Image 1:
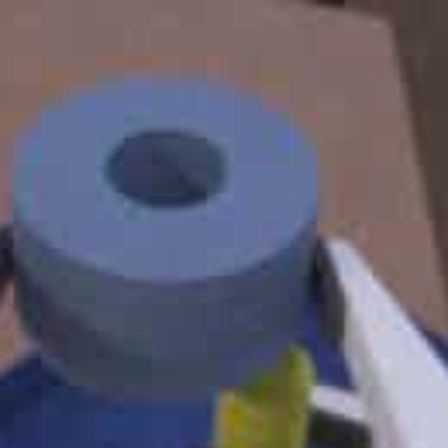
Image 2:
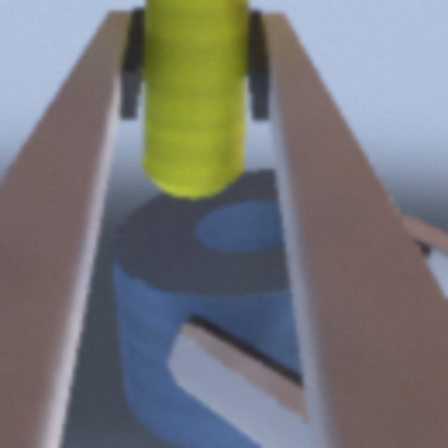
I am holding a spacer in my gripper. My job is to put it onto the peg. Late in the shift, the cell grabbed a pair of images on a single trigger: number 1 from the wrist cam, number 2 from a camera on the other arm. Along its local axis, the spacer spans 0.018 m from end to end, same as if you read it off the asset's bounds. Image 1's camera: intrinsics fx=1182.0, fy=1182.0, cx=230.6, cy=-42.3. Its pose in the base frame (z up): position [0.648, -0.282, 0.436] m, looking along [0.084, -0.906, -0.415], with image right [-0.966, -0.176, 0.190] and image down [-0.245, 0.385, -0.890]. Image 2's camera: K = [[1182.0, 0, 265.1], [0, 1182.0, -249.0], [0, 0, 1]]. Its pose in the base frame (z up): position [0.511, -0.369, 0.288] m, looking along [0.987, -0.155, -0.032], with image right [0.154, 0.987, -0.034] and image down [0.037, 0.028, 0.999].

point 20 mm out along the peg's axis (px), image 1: (281, 221)
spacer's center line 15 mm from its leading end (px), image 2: (259, 342)
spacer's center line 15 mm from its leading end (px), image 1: (165, 188)
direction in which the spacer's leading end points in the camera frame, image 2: [-0.09, -0.99, -0.06]
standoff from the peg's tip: 11.4 mm
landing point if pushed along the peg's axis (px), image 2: (252, 137)
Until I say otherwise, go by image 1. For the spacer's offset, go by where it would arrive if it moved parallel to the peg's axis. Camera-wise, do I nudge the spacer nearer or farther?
farther
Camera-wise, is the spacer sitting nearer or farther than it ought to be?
nearer
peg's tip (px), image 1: (268, 355)
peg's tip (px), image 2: (193, 181)
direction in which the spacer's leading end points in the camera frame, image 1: [-0.07, 0.87, 0.50]
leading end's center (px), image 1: (160, 286)
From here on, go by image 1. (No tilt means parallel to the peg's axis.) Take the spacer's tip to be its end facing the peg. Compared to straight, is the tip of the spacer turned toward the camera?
No
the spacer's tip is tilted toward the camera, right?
no
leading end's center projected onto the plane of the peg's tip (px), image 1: (156, 362)
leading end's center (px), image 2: (249, 225)
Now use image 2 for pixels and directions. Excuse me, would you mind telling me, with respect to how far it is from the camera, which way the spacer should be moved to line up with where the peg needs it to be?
Nearer the camera
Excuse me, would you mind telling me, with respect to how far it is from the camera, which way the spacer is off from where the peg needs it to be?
Too far from the camera
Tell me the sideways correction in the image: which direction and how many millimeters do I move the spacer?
Left, 6.8 mm
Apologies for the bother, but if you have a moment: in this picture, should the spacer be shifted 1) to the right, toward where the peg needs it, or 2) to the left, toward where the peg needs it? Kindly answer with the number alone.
2
